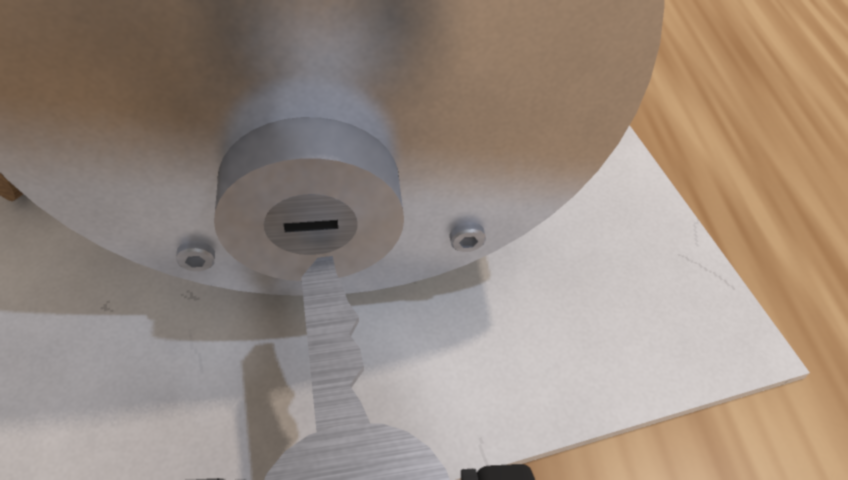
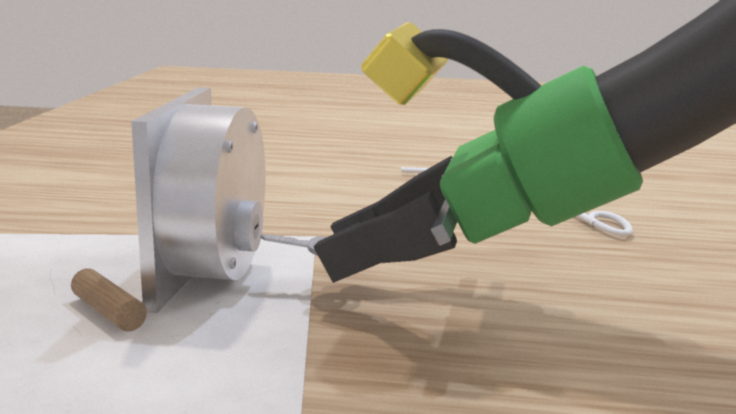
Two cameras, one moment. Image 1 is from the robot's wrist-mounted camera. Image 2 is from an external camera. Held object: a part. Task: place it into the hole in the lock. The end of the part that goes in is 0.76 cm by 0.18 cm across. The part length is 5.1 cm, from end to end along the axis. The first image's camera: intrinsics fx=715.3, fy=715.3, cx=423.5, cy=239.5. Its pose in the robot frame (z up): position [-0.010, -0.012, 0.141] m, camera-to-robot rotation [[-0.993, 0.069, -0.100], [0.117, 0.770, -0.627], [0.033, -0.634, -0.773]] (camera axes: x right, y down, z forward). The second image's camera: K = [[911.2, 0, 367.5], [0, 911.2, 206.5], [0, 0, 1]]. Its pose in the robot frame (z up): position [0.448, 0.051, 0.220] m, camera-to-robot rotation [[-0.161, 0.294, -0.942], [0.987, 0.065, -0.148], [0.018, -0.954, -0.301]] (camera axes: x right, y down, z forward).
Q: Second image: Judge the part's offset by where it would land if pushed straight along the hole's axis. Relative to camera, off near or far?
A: Far
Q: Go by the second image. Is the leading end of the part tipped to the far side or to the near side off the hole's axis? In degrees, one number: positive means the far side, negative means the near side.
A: -5.7
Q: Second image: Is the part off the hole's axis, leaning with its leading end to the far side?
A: No
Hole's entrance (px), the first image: [311, 225]
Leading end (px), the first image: [325, 259]
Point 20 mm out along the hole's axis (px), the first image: [313, 343]
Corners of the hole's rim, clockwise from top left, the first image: [283, 223], [337, 219], [338, 228], [284, 232]
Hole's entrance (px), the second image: [256, 226]
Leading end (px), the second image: [260, 235]
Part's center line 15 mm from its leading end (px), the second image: [287, 240]
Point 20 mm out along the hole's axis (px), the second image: [292, 229]
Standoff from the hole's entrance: 1.9 mm
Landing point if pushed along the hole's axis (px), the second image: [257, 235]
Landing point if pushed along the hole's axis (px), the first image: [325, 249]
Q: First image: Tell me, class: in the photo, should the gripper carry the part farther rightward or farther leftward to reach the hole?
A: It should carry it farther leftward.
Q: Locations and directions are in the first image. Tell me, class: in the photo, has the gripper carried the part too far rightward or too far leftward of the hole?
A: It has carried it too far rightward.
